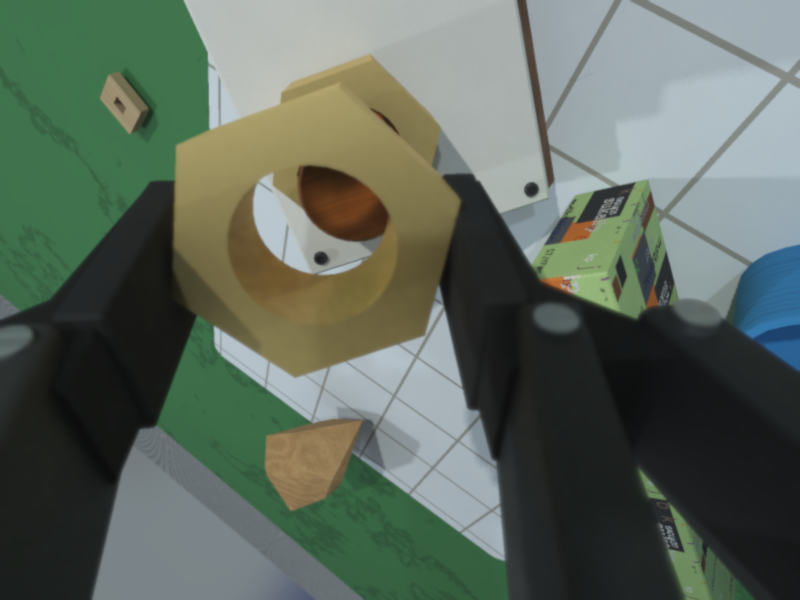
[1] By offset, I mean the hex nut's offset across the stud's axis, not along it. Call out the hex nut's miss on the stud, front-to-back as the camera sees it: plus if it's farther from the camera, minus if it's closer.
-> +1.4 mm

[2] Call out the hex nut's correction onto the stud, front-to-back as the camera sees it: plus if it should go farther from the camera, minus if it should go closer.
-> -1.4 mm

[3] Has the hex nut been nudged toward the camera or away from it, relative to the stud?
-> Away from it

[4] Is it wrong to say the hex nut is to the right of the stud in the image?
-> Yes

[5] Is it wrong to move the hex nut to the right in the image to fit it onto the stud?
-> No

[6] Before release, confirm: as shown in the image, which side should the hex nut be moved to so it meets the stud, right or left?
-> Right

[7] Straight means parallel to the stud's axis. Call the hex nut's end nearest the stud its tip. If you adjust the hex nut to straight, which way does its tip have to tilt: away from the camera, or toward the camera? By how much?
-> Toward the camera, 5 degrees
